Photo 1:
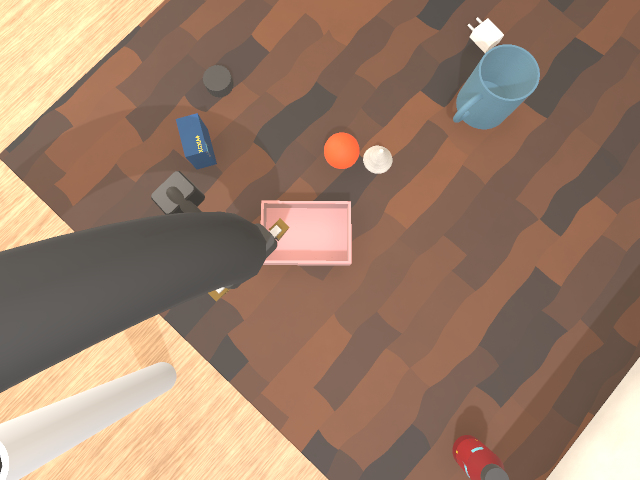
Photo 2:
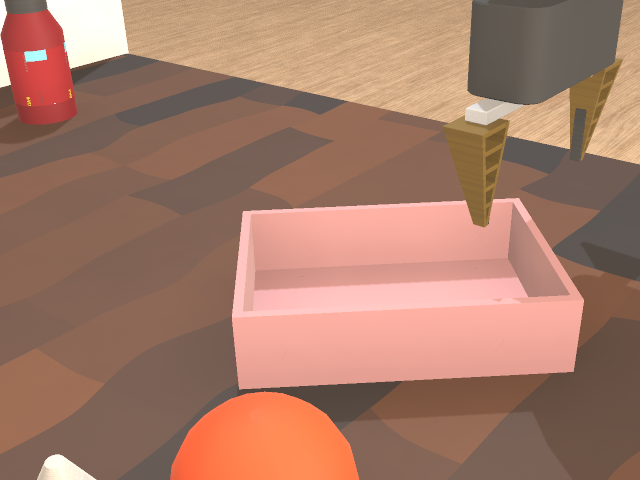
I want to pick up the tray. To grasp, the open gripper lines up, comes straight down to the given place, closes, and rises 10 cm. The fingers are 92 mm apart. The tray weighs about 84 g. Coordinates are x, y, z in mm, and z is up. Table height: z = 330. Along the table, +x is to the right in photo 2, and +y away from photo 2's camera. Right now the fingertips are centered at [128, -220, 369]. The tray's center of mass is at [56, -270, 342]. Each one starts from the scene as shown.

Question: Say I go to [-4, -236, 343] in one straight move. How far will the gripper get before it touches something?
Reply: About 100 mm

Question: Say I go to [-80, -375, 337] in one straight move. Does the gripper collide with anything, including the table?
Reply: Yes.

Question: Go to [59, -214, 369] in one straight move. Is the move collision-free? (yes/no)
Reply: yes
